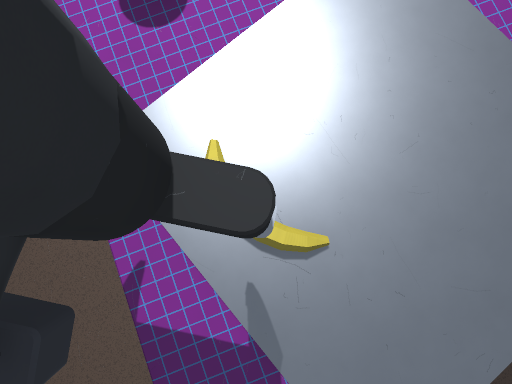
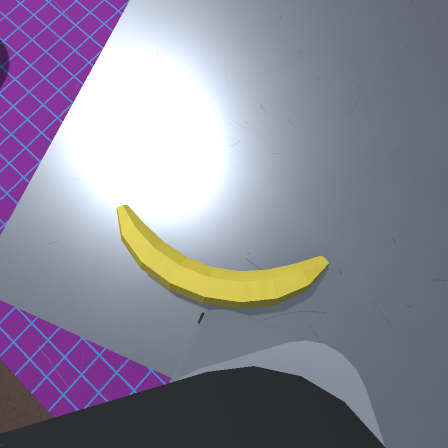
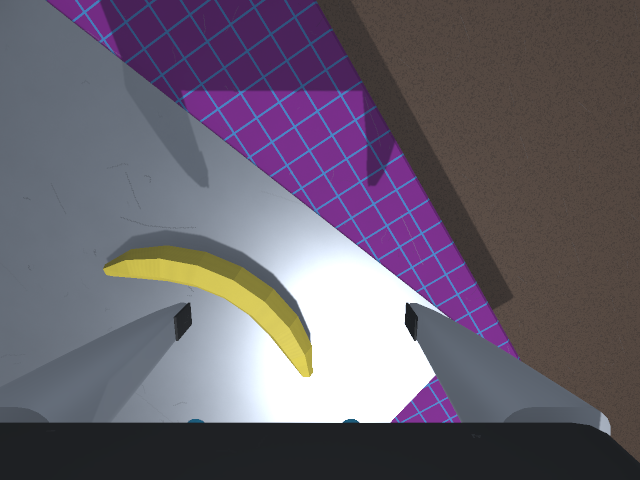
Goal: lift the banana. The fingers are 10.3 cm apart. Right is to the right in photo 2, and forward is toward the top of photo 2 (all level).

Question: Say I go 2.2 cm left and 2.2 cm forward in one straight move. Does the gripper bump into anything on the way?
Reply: No
